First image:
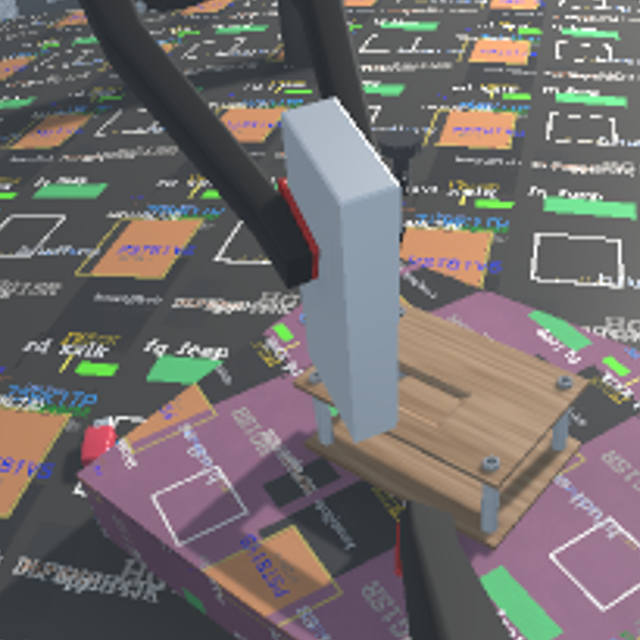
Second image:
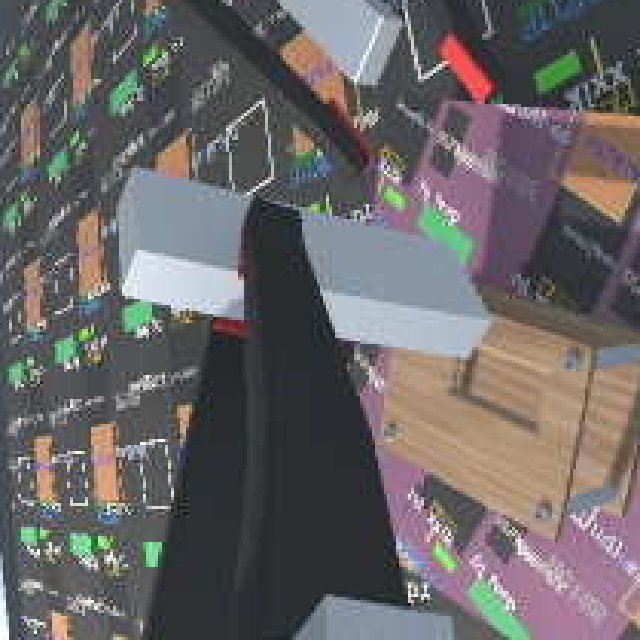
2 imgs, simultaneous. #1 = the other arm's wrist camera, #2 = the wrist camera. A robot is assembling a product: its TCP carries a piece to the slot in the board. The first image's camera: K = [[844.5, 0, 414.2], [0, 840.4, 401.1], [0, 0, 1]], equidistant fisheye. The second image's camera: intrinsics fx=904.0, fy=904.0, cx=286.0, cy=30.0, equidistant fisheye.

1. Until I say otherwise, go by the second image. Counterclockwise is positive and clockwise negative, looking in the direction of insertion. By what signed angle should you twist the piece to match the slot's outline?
+27°
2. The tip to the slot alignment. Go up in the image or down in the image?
down
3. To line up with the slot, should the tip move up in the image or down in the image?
down
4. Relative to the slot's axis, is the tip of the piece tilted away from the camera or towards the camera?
towards
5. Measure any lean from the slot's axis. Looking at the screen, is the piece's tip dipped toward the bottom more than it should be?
Yes
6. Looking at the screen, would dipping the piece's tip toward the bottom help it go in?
No
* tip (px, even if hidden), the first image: [351, 391]
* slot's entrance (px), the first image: [405, 387]
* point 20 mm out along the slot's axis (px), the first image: [401, 335]
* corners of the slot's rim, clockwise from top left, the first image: [348, 379], [376, 355], [463, 395], [437, 421]
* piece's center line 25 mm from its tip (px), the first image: [347, 334]
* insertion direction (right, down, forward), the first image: [0.04, 0.74, 0.68]
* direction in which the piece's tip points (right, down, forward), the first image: [-0.03, 0.55, 0.83]
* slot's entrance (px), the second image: [494, 382]
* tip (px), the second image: [460, 298]
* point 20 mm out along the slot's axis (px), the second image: [437, 390]
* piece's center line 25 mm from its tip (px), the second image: [372, 281]
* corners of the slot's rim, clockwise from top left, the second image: [457, 341], [544, 375], [535, 425], [449, 387]
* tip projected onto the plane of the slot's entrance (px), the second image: [506, 295]
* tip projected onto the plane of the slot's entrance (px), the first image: [356, 433]
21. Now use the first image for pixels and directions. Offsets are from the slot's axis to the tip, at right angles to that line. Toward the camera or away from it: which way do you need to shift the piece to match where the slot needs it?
Away
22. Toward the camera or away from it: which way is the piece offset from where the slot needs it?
Toward
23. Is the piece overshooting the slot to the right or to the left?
left
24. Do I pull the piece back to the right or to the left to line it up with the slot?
right
